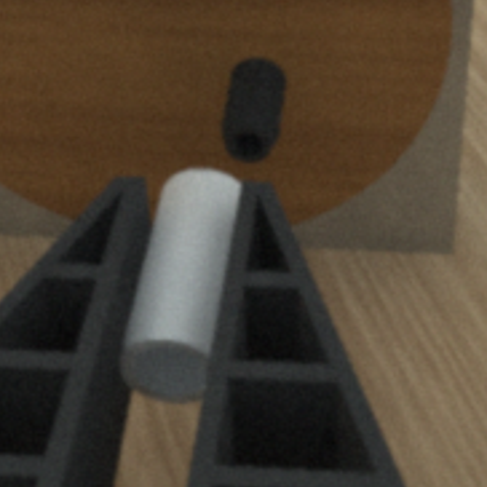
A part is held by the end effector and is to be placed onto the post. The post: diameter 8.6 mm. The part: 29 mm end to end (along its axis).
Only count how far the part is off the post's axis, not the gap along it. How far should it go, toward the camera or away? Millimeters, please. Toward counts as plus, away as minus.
-1 mm
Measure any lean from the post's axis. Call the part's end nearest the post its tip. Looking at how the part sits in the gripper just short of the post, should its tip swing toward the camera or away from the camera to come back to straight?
Its tip should swing 3° away from the camera.
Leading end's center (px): (206, 200)
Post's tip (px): (247, 145)
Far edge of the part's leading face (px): (201, 231)
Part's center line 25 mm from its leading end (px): (174, 347)
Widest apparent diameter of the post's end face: 48 px
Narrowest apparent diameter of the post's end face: 36 px
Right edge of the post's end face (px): (271, 149)
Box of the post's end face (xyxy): [224, 126, 271, 163]
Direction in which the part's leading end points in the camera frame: [0.09, -0.67, 0.73]
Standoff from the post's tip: 14 mm
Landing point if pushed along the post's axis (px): (219, 135)
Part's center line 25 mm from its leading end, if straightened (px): (179, 341)
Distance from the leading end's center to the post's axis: 4 mm
